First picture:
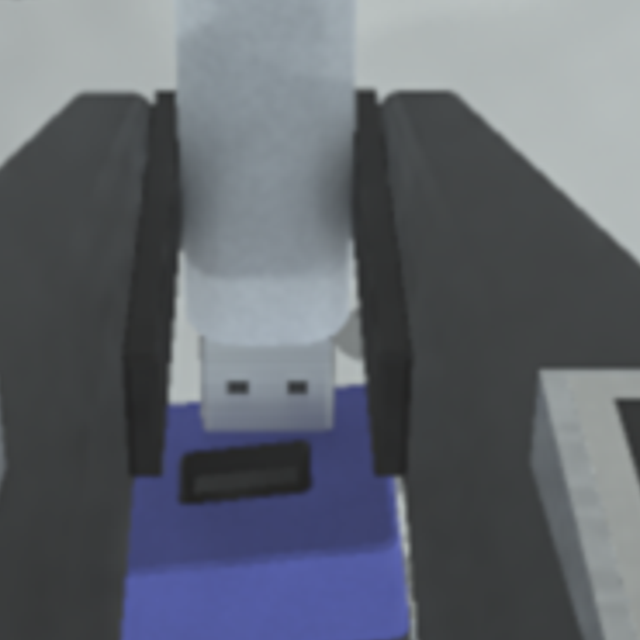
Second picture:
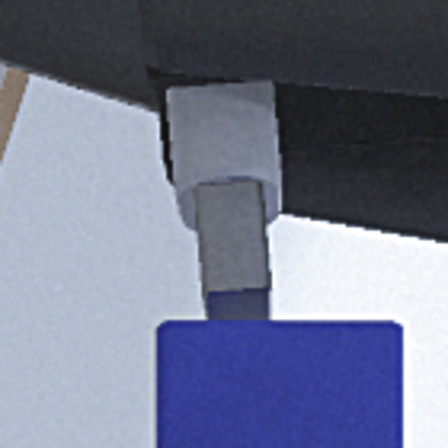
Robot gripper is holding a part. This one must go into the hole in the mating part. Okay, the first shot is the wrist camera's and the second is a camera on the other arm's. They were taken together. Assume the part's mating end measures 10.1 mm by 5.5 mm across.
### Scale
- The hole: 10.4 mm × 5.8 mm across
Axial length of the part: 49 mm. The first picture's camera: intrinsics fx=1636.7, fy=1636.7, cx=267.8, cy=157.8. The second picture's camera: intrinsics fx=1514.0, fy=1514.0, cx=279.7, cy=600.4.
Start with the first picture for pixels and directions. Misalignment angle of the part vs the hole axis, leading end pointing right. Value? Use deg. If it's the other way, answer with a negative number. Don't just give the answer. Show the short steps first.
Leading end at [267, 410]
30 mm back along its center line: [265, 61]
If it were straight, that would be at [207, 84]
The difference has a component of 62.9 px right
At about 14.81 px/mm, that's 62.9 / 14.81 = 4.2 mm
Its rear end leans asin(4.2 / 30) = 8° that way, so its leading end points left
Answer: -8
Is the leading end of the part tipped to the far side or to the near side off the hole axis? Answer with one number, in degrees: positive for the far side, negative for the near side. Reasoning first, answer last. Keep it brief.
If it were straight, the part would be seen about 47° from end-on
It's seen about 52° from end-on
Its rear end leans 52 - 47 = 5° to the far side, so its leading end points to the near side
Answer: -5
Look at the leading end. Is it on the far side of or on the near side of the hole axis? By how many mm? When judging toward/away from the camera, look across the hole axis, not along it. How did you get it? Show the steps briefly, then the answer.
The first picture: leading end at [267, 410], hole at [244, 472]
The second picture: leading end at [239, 314], hole at [280, 348]
Let g be the gap along the axis, d the offset away from the first picture's camera, and s the offset to the right in the first picture
s ≈ 2.6 mm
In the first picture it looks 4.2 mm out along the axis: 0.71 g + 0.71 d - 0.01 s = 4.2
In the second picture it looks -3.2 mm across the axis (right is positive): -0.99 d - 0.13 s = -3.2
Solving: g = 3.1 mm, d = 2.9 mm
Answer: 2.9 mm to the far side
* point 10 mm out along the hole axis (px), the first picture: [225, 375]
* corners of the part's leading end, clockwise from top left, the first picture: [203, 388], [331, 387], [334, 432], [201, 433]
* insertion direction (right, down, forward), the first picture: [0.13, 0.81, 0.57]
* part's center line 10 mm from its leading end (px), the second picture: [229, 196]
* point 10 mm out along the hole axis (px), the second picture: [280, 221]
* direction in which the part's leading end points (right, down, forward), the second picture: [0.09, 0.98, -0.15]
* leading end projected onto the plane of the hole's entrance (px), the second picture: [239, 354]
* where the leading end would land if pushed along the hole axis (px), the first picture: [273, 439]
